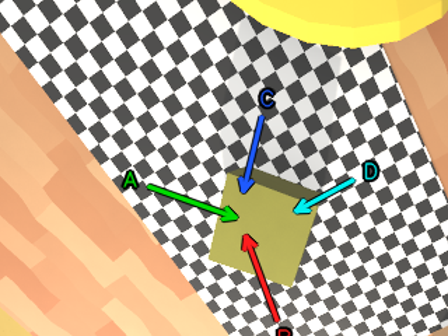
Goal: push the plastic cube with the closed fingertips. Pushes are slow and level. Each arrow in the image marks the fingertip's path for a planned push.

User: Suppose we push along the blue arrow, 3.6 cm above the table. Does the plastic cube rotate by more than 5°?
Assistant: Yes.
